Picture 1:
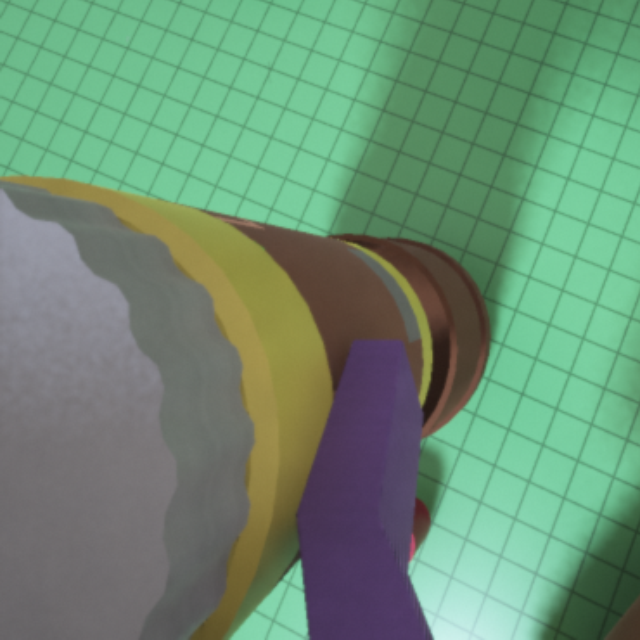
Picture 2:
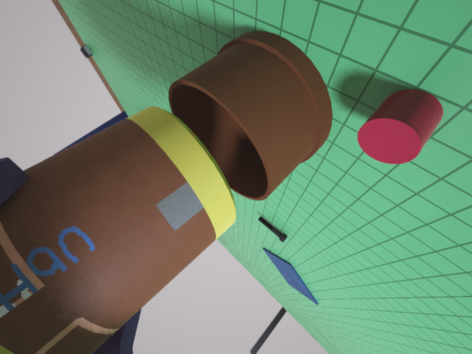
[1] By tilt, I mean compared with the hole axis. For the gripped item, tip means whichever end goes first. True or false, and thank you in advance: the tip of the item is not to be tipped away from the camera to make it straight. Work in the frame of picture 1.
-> True
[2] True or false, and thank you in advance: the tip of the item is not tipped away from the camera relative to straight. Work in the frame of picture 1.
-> False
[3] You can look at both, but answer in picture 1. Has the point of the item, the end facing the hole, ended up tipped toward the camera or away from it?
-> Away from it
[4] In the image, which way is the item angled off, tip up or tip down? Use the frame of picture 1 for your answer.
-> Tip up
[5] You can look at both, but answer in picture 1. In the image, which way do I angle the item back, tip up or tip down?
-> Tip down
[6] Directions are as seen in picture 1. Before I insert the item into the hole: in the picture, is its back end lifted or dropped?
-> Dropped
